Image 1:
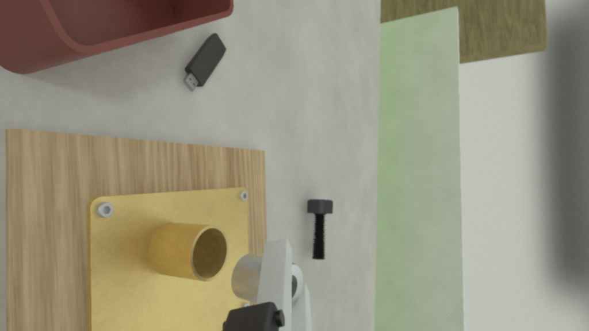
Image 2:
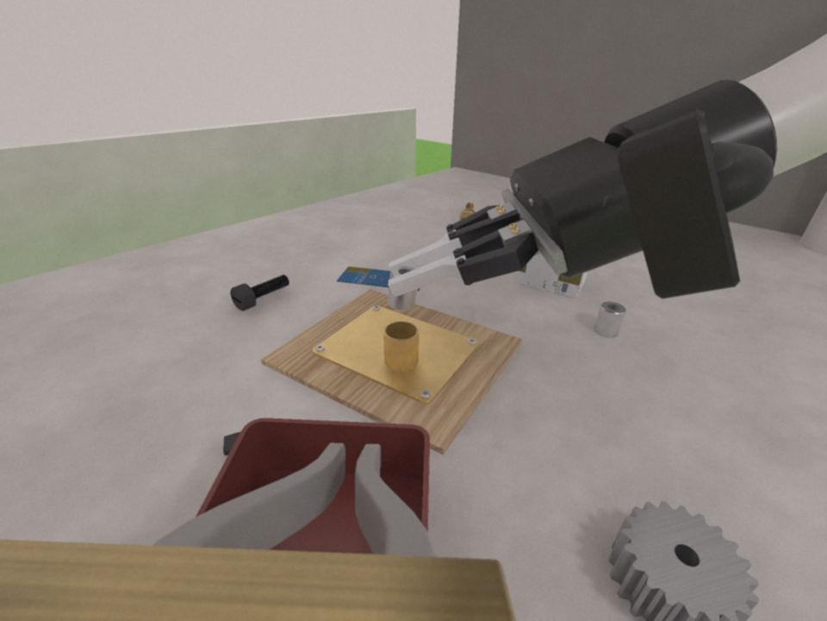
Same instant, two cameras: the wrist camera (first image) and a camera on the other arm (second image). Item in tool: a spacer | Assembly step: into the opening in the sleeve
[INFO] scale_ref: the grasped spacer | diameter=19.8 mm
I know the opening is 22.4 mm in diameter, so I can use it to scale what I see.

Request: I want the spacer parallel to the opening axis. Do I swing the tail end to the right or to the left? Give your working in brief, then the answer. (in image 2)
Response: Leading end at (401, 302)
20 mm back along its center line: (404, 277)
If it were straight, that would be at (401, 277)
The difference has a component of 3.5 px to the right
At about 1.47 px/mm, that's 3.5 / 1.47 = 2.4 mm
Its tail end leans asin(2.4 / 20) = 7° that way, so its leading end points to the left
Answer: left
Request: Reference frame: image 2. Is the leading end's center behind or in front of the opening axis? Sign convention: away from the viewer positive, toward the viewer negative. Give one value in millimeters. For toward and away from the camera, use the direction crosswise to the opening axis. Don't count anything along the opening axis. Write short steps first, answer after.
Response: Image 2: leading end at (401, 302), opening at (401, 330)
Image 1: leading end at (246, 275), opening at (210, 252)
Let g be the gap along the axis, d the offset away from image 2's camera, and s the offset to the right in image 2
s ≈ 0.1 mm
In image 2 it looks 19.3 mm out along the axis: 0.83 g + 0.56 d = 19.3
In image 1 it looks 8.3 mm across the axis (down is positive): 0.65 d + 0.76 s = 8.3
Solving: g = 14.7 mm, d = 12.7 mm
Answer: 12.7
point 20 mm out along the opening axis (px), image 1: (246, 256)
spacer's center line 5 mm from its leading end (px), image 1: (255, 278)
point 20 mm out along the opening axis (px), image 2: (401, 305)
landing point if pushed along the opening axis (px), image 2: (401, 320)
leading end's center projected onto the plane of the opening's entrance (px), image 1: (221, 272)
